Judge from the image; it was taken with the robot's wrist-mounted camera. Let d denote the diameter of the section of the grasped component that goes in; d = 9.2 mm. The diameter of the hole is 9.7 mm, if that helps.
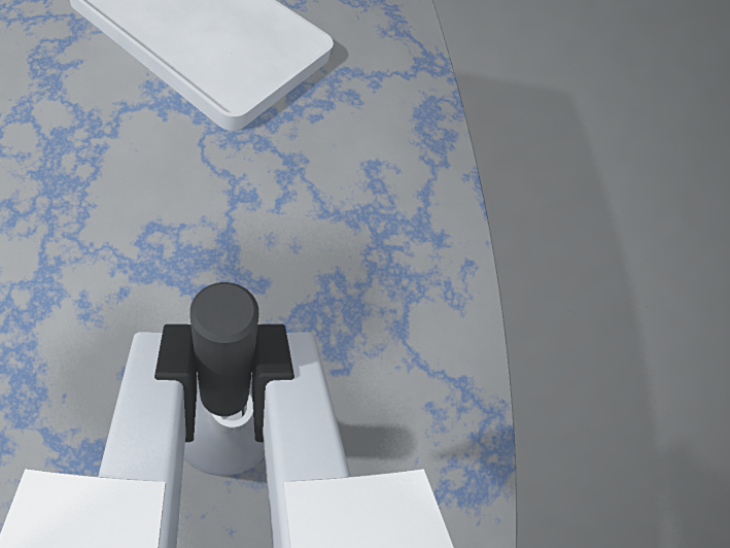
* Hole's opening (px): [232, 406]
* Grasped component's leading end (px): [224, 416]
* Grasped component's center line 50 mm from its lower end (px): [224, 350]
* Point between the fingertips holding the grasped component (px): [224, 358]
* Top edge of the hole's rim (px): [232, 392]
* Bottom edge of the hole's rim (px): [232, 420]
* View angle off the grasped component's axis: 16 deg
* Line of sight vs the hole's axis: 9 deg
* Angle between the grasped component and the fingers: 60 deg
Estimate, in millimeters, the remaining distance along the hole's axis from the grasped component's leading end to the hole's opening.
Hard to tell from nearly end-on: about 9 to 27 mm. A look from the side would settle it.
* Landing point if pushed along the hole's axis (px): [221, 422]
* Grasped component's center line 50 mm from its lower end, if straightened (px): [237, 388]
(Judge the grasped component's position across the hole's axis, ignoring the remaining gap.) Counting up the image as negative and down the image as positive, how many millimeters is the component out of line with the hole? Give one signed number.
+5 mm
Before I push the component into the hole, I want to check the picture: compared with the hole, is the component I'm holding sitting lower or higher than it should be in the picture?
lower
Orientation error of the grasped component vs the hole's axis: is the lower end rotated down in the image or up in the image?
Down
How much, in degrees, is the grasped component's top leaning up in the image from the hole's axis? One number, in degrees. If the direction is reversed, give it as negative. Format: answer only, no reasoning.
9
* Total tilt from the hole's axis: 10 deg
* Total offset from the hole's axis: 6 mm
